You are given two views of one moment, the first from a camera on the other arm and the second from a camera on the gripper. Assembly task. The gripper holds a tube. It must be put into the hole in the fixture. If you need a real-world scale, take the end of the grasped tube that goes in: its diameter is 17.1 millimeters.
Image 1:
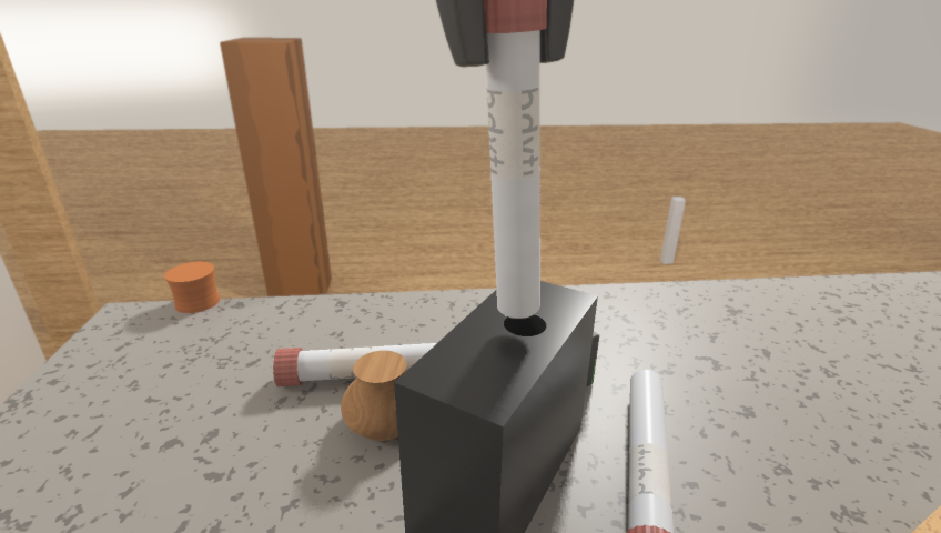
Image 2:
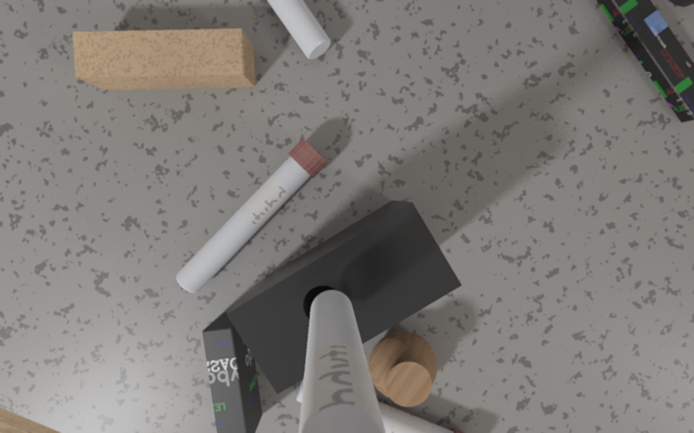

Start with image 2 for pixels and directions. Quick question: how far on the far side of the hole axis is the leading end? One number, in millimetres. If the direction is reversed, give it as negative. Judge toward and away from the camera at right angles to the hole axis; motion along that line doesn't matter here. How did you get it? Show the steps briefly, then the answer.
Image 2: leading end at (331, 309), hole at (323, 305)
Image 1: leading end at (518, 307), hole at (525, 324)
Let g be the gap along the axis, d the offset away from image 2's camera, and s the offset to the right in image 2
s ≈ 3.9 mm
In image 2 it looks 1.0 mm out along the axis: 0.29 g + 0.96 d - 0.04 s = 1.0
In image 1 it looks 6.4 mm out along the axis: 0.84 g + 0.49 d - 0.22 s = 6.4
Solving: g = 9.6 mm, d = -1.7 mm
=> -1.7
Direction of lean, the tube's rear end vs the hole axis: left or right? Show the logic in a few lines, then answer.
Leading end at (331, 309)
50 mm back along its center line: (336, 364)
If it were straight, that would be at (322, 363)
The difference has a component of 13.4 px right
At about 3.55 px/mm, that's 13.4 / 3.55 = 3.8 mm
Its rear end leans asin(3.8 / 50) = 4° that way, so its leading end points left
=> right
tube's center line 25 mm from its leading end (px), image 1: (517, 252)
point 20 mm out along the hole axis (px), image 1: (527, 281)
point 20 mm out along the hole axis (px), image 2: (319, 320)
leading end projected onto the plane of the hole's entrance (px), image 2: (332, 303)
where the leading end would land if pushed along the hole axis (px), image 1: (517, 328)
